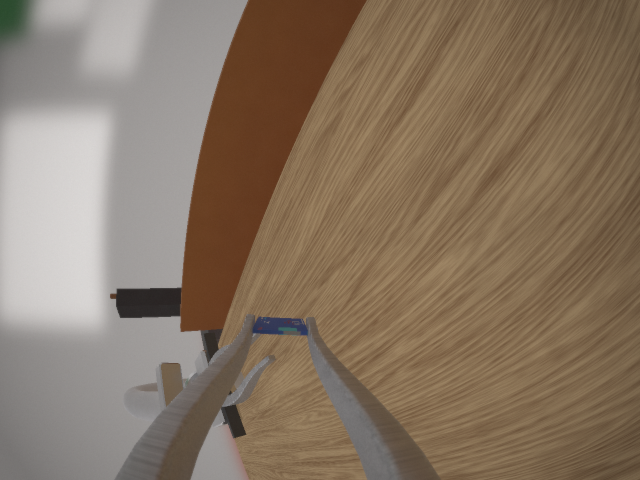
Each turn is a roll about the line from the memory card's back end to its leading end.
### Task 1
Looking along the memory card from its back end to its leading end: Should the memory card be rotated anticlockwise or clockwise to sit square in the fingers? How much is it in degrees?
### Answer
0 degrees
